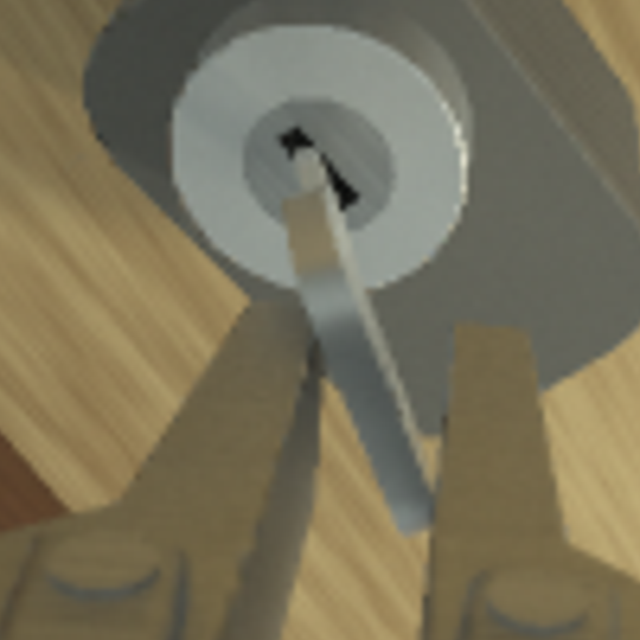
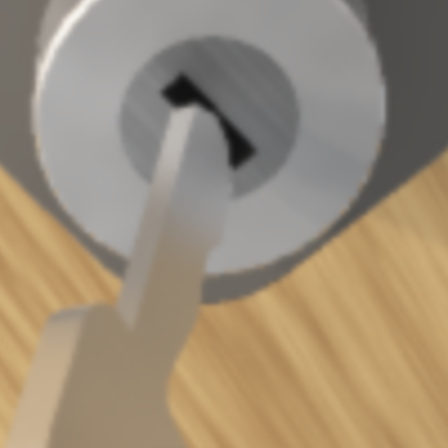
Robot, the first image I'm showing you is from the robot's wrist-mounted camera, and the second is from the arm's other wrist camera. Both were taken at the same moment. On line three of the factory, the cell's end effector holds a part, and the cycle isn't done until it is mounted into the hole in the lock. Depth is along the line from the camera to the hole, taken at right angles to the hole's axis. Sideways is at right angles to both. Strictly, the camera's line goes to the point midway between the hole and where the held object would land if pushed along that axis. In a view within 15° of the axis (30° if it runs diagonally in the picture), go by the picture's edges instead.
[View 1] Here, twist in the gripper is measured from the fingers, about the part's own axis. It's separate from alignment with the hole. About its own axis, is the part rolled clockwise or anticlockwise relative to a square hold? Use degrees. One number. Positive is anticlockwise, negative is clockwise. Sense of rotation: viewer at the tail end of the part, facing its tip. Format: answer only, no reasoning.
23

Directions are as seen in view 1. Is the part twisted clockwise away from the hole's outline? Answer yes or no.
Yes

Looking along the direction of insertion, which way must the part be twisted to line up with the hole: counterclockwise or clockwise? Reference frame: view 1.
counterclockwise

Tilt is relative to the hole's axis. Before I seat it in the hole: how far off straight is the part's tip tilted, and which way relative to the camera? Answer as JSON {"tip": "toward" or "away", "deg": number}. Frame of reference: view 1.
{"tip": "away", "deg": 12}

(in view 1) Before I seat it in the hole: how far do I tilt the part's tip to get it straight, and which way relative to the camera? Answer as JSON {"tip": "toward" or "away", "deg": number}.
{"tip": "toward", "deg": 12}

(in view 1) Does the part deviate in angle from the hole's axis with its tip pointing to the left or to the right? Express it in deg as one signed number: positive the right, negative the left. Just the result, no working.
-9
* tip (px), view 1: (317, 177)
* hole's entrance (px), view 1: (319, 169)
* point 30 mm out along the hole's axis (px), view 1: (275, 328)
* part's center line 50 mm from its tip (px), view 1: (372, 396)
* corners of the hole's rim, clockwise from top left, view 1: (275, 139), (296, 124), (361, 197), (340, 211)
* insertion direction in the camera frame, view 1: [-0.06, -0.59, 0.80]
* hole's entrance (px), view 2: (209, 122)
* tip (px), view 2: (209, 132)
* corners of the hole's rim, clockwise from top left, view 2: (158, 92), (183, 71), (258, 151), (234, 171)
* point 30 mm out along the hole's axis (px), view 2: (225, 304)
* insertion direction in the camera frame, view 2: [0.01, -0.62, 0.79]
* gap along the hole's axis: 2 mm
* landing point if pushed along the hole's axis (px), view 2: (208, 122)
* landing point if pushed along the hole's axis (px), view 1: (319, 168)
